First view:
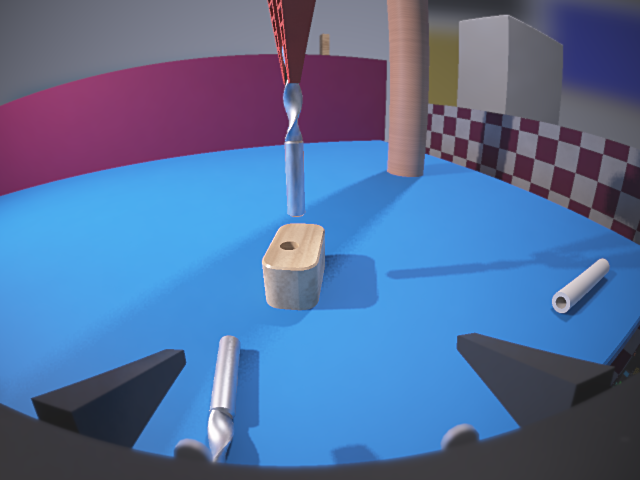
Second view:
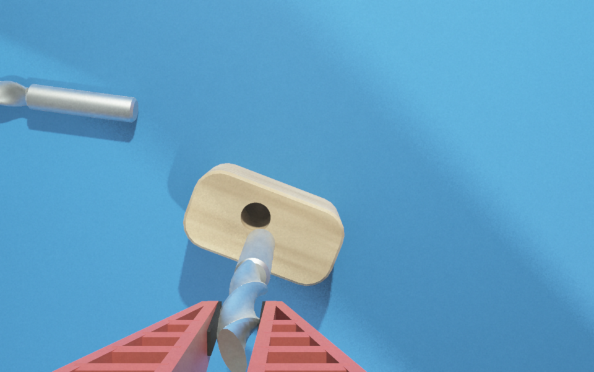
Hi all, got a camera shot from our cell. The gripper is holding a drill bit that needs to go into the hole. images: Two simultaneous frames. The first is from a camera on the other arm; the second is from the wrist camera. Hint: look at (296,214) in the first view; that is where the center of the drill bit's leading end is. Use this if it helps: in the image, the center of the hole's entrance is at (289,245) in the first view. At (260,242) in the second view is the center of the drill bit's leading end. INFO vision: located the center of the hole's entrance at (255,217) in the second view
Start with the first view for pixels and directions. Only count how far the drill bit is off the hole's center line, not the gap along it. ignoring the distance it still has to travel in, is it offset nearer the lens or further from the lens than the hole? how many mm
further from the lens, 3.9 mm
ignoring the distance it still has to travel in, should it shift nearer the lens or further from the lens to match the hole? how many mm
nearer the lens, 3.9 mm
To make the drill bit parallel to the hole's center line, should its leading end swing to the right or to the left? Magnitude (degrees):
0°
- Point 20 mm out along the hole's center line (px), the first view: (288,215)
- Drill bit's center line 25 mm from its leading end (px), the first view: (295,174)
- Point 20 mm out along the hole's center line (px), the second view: (252,227)
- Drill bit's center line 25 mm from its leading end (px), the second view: (256,259)
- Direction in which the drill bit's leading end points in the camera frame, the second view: [0.00, -0.13, 0.99]
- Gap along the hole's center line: 18.9 mm
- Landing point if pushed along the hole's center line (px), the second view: (263,231)
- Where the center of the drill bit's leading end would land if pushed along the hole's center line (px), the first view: (297,242)
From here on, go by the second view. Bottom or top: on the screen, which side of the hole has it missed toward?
bottom
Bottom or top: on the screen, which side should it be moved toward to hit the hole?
top
